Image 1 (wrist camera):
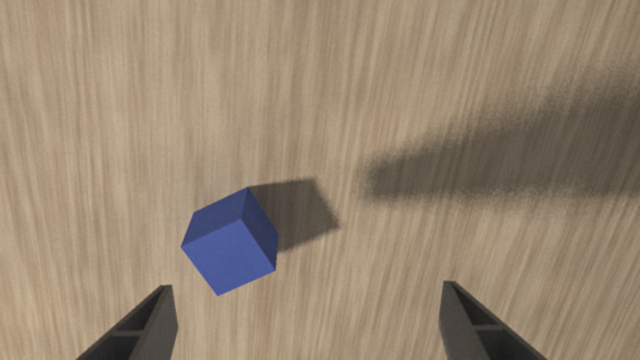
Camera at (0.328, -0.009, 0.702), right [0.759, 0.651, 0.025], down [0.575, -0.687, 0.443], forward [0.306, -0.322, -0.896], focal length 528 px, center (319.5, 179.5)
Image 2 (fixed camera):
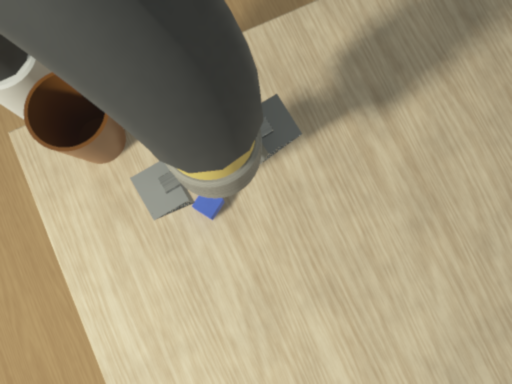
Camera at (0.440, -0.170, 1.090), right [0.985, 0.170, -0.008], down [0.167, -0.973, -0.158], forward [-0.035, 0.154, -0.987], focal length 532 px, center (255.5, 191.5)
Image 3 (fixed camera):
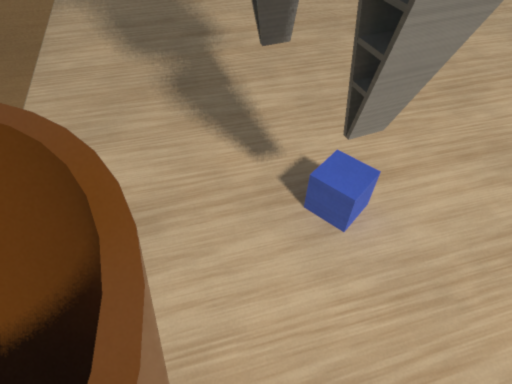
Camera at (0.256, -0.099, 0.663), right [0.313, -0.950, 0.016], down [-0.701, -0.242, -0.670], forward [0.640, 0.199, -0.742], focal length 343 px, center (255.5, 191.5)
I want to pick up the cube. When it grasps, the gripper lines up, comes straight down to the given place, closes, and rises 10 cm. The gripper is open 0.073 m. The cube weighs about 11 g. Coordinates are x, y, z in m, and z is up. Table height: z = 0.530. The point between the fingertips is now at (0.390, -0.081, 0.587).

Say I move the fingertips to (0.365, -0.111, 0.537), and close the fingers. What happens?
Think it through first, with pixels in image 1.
Open fingertips: (102, 230) and (304, 228)
Their height above the table: 0.007 m
Way in: clear.
The fingers overlap it by 0.017 m from their tips.
Width at the pads: 0.029 m
Once gripped, the pads press on it head-on.
Weight: about 11 g
Center of mass: (232, 240), 0.002 m horizontally from the middle of where it's gripped
The pads can hold that.
Answer: It's held firmly, and lifts cleanly.

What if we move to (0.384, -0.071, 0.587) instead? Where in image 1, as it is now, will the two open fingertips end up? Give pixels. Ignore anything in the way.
(178, 270) and (453, 267)
